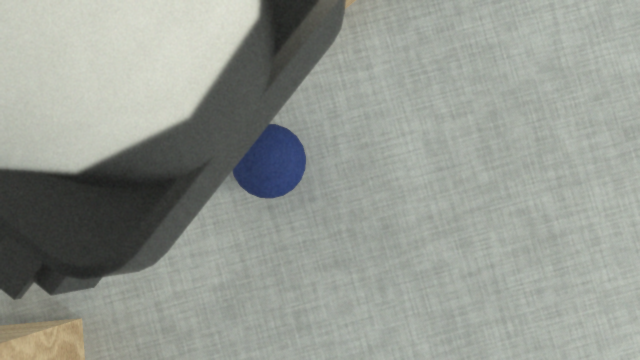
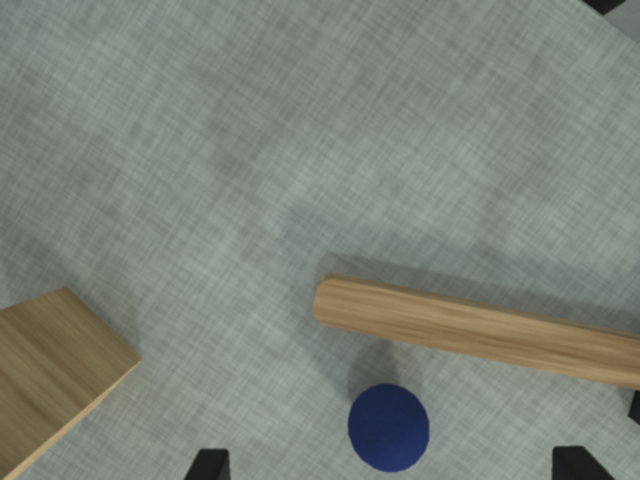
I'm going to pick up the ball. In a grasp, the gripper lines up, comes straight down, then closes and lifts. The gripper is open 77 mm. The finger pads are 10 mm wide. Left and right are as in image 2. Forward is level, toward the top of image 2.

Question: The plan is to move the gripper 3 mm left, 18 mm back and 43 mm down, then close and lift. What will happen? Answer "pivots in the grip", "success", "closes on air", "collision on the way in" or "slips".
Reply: slips

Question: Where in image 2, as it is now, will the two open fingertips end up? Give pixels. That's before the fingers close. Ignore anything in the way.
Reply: (253, 440) and (477, 438)

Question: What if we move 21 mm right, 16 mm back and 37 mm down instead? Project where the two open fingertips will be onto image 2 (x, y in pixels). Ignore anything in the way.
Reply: (321, 447) and (559, 445)

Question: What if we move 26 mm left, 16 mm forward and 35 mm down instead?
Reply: (176, 354) and (415, 350)

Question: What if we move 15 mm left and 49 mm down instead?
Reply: (223, 383) and (440, 380)

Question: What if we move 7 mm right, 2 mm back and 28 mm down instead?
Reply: (274, 420) and (527, 417)
